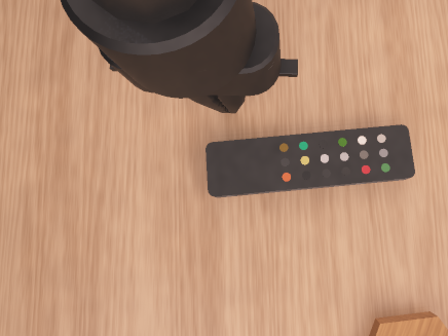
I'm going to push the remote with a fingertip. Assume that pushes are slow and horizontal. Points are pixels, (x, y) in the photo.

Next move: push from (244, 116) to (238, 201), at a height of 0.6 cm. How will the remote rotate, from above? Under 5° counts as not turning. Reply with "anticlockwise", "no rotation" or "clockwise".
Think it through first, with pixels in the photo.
In the photo, it goes mostly down.
The center of mass is at (309, 161).
The push's line passes left of the center of mass.
Pushing down, left of the center of mass, turns it counterclockwise.
Answer: anticlockwise
